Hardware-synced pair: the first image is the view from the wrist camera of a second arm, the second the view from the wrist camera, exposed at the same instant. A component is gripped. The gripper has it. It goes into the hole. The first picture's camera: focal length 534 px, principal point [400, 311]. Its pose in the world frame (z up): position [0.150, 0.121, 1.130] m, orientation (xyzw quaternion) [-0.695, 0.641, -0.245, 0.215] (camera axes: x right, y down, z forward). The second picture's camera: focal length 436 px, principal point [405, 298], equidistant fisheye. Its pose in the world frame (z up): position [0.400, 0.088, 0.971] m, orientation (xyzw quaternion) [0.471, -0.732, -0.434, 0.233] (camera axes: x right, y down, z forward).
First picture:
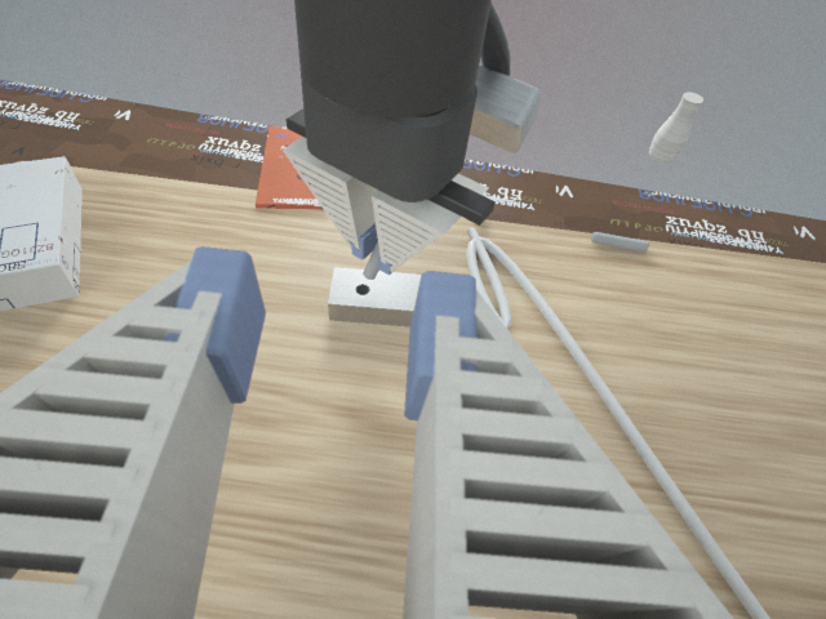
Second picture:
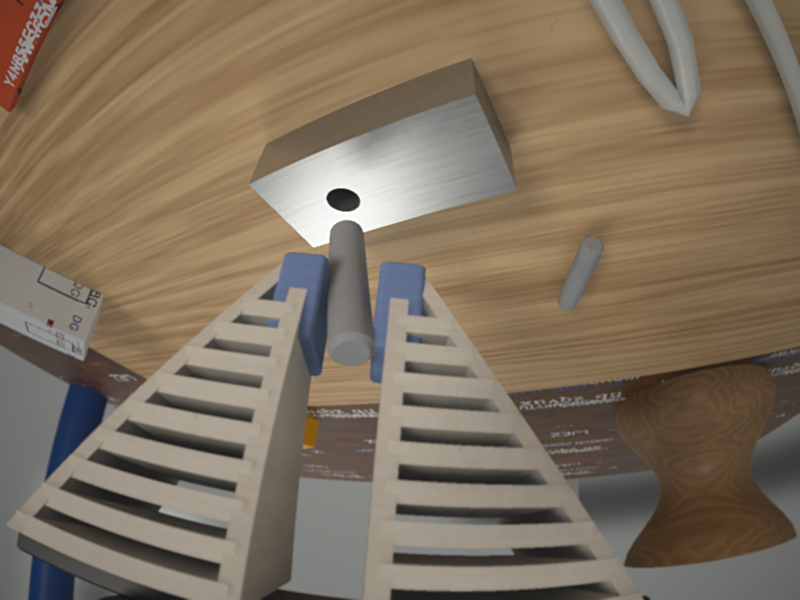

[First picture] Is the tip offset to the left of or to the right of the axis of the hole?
right

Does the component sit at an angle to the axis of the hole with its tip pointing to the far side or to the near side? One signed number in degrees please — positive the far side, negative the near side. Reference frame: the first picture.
-11

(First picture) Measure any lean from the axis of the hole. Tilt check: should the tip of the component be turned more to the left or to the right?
right

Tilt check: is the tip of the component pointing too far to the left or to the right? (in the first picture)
left
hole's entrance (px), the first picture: [362, 289]
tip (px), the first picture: [368, 276]
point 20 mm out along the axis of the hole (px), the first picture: [363, 265]
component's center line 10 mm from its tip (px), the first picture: [375, 262]
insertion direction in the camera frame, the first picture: [-0.06, 0.61, 0.79]
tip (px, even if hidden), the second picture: [346, 232]
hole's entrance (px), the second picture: [343, 200]
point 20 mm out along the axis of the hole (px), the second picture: [328, 269]
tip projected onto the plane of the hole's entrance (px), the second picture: [353, 195]
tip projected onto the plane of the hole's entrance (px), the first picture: [368, 289]

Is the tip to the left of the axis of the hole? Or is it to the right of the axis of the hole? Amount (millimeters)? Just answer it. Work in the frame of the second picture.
2.2 mm right
